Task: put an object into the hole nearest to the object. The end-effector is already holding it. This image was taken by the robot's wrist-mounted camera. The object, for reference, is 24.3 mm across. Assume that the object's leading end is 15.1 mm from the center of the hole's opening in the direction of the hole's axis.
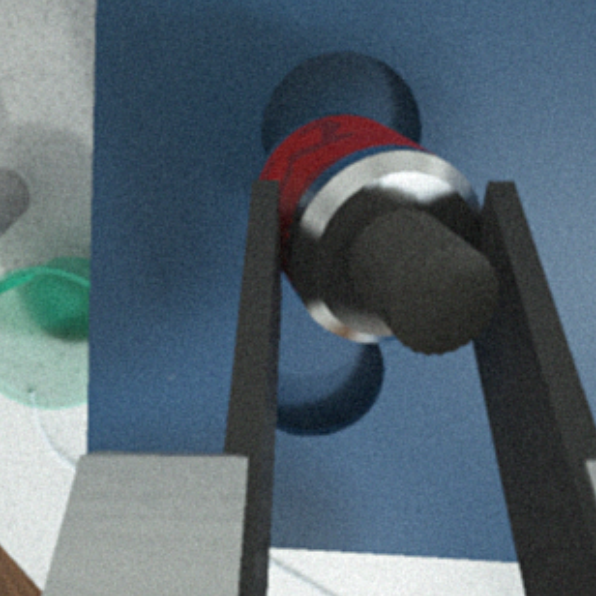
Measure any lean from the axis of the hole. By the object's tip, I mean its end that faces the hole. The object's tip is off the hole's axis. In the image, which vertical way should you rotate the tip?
Down
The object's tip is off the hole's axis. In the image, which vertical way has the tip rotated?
Up
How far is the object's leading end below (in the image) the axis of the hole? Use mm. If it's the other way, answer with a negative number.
+6
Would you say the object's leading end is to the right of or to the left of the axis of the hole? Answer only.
left
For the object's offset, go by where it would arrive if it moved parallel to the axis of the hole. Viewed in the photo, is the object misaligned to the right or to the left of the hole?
Left
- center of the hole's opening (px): (341, 134)
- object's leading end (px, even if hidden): (330, 192)
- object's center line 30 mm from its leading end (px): (415, 273)
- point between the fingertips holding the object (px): (376, 239)
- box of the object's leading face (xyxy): [263, 124, 394, 256]
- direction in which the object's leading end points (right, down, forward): [-0.27, -0.35, 0.90]
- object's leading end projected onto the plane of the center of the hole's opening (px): (323, 169)
